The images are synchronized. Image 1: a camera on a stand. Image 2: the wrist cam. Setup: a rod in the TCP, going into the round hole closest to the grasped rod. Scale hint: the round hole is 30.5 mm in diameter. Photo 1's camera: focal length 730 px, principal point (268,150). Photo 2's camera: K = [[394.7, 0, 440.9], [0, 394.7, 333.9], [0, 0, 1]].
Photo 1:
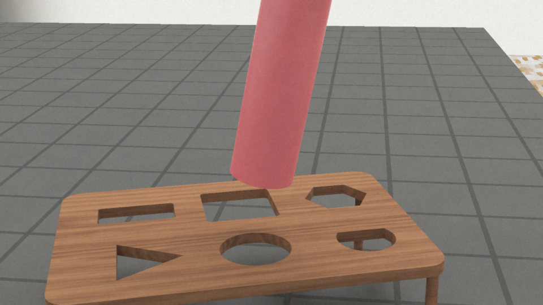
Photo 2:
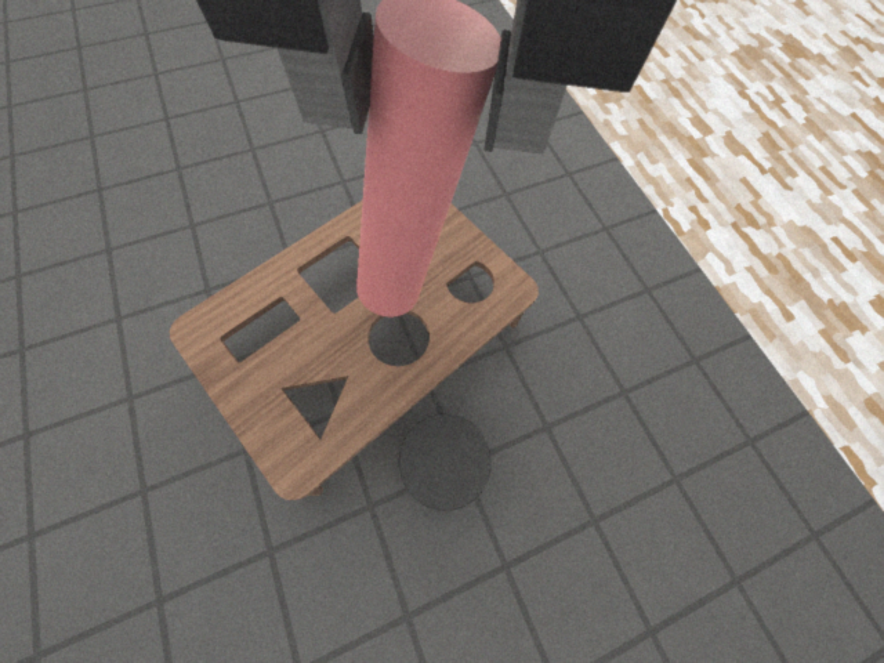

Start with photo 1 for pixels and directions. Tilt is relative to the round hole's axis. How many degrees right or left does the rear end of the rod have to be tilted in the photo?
11° left.
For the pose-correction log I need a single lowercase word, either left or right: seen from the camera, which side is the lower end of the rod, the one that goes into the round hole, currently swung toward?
left
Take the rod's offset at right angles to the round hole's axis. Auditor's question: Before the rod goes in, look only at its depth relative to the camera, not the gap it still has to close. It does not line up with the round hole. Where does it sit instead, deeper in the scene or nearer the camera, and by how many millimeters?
Deeper in the scene, 11.0 mm
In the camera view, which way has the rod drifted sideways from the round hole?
To the right
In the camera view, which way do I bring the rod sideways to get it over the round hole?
To the left
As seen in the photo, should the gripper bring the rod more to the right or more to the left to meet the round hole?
It should bring it more to the left.
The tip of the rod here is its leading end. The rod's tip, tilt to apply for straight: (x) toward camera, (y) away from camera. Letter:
x
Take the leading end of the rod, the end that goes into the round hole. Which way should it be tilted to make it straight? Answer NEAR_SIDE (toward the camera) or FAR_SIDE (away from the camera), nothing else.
NEAR_SIDE
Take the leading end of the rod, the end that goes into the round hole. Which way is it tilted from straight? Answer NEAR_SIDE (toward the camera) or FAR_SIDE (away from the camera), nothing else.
FAR_SIDE
